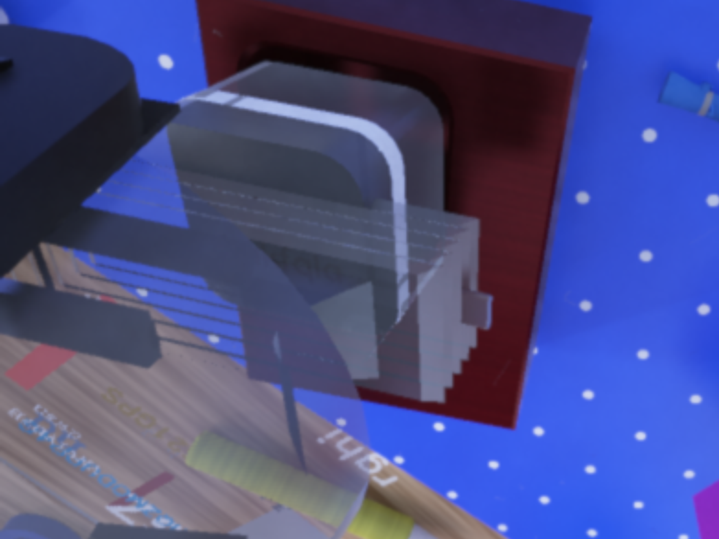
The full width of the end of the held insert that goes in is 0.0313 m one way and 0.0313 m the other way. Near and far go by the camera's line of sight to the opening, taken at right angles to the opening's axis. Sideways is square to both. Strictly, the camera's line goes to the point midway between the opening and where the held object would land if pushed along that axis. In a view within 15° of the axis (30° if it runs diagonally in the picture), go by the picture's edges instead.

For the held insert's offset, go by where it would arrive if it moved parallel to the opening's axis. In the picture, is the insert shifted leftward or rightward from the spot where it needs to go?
It's shifted rightward.
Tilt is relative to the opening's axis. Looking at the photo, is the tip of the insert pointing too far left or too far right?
It's pointing too far right.
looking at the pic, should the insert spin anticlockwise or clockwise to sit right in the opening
clockwise
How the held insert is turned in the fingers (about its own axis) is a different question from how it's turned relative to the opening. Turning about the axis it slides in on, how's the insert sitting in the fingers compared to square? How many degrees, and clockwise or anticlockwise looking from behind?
4 degrees anticlockwise
